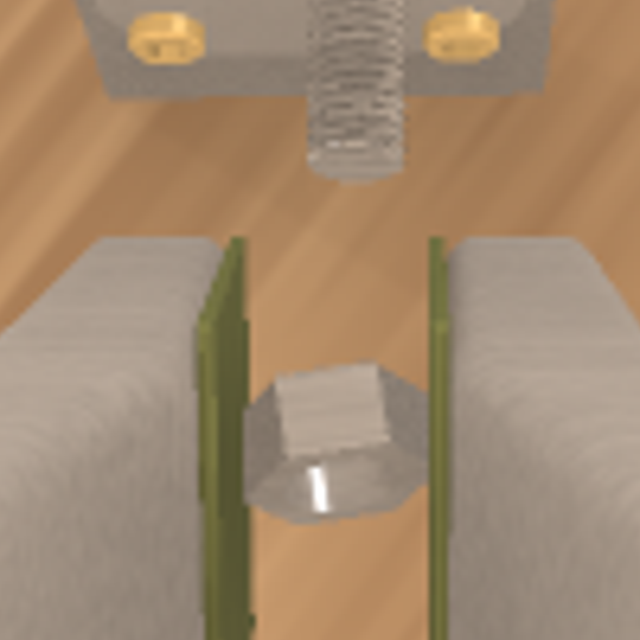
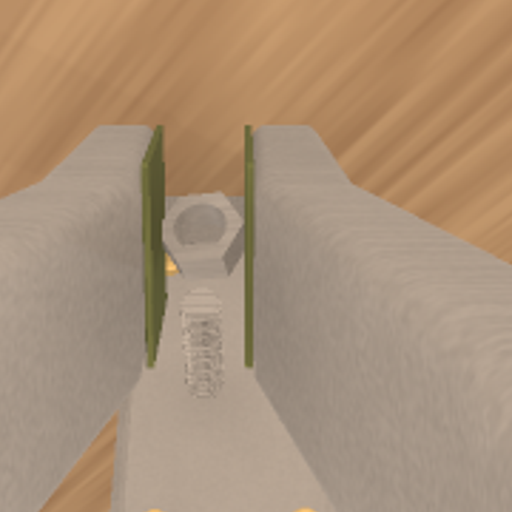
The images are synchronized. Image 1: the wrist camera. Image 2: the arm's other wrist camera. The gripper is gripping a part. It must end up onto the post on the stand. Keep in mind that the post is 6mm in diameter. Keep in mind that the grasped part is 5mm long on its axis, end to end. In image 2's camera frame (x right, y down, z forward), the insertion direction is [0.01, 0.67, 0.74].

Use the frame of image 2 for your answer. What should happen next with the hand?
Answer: Swing the part's back end 9 degrees right and 9 degrees to the far side, pivoting on its leading end. Shift the part 1.3 mm left and 2.9 mm to the far side. Then guide it straight on.
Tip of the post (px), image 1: [356, 165]
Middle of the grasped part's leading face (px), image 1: [328, 403]
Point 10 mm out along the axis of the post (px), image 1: [356, 327]
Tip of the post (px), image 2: [200, 303]
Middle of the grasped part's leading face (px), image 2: [207, 247]
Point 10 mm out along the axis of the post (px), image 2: [198, 257]
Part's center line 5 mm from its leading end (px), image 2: [200, 226]
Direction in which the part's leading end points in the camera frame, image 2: [0.16, 0.53, 0.83]
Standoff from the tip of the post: 15.4 mm
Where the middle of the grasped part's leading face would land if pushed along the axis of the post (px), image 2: [211, 319]
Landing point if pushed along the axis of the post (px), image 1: [329, 147]
